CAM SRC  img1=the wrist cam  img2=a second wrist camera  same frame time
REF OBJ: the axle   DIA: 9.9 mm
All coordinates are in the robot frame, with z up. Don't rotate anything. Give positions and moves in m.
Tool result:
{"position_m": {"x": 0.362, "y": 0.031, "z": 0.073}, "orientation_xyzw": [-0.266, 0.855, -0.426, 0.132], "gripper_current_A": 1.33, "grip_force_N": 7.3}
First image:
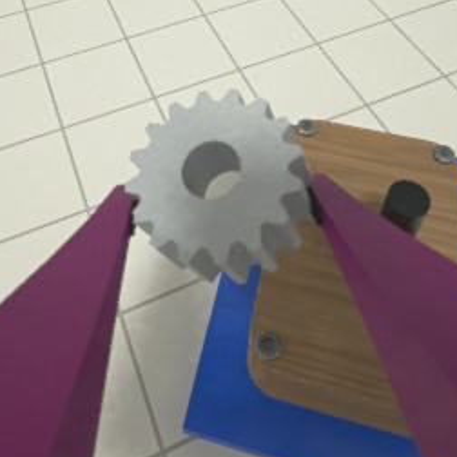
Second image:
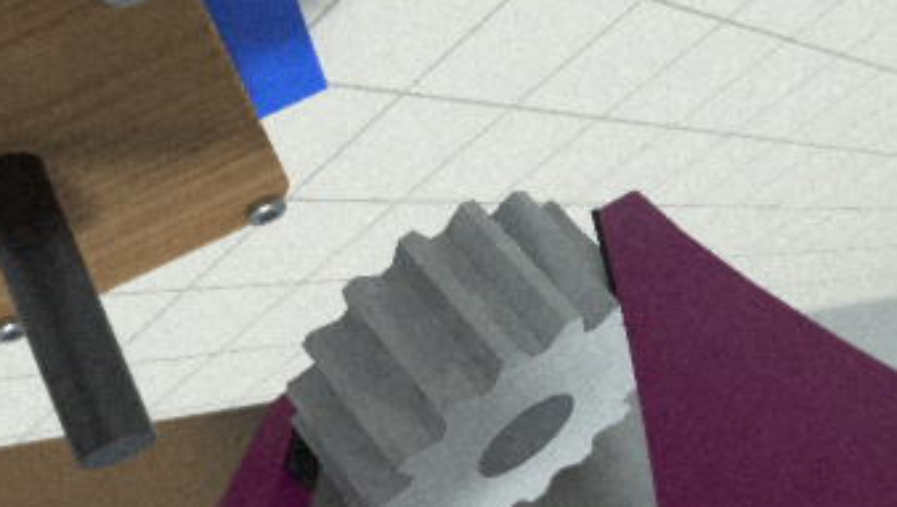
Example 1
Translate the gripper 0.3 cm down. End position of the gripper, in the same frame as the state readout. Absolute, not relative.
{"x": 0.362, "y": 0.031, "z": 0.070}

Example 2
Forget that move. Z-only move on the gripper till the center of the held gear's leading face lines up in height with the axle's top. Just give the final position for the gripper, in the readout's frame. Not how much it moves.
{"x": 0.362, "y": 0.031, "z": 0.067}
